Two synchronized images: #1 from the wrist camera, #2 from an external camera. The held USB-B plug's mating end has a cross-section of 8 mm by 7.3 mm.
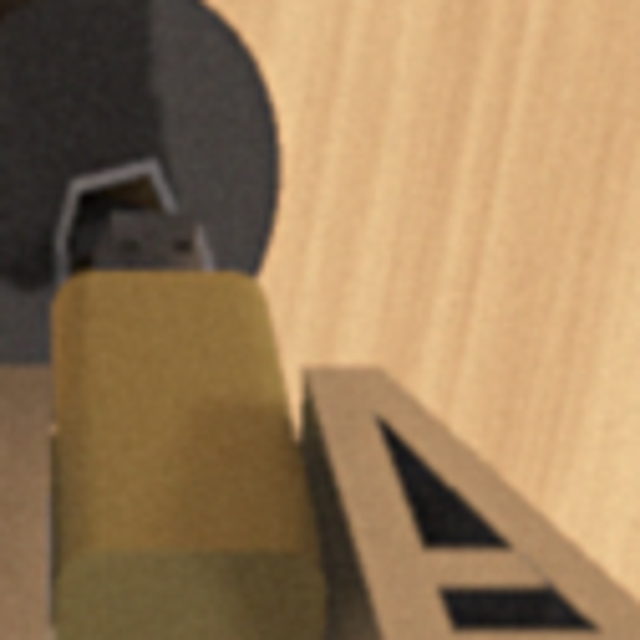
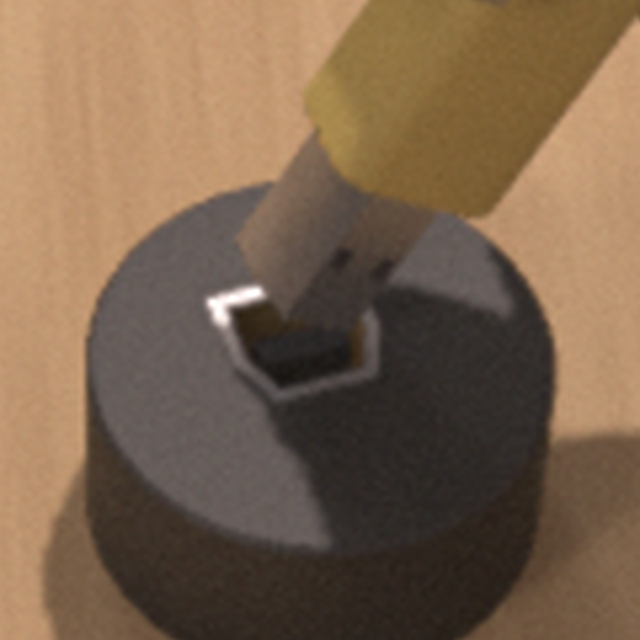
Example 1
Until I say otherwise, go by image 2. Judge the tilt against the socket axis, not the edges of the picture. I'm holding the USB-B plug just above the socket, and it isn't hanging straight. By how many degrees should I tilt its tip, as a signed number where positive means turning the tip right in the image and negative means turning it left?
28°
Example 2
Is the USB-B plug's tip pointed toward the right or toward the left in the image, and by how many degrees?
Toward the left, 28°
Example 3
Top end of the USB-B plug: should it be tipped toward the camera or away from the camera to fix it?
toward
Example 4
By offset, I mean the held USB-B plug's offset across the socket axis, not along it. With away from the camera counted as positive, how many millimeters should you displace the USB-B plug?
-0.8 mm
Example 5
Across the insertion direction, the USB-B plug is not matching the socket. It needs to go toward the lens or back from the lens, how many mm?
Toward the lens, 0.8 mm.
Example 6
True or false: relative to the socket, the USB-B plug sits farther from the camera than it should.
True
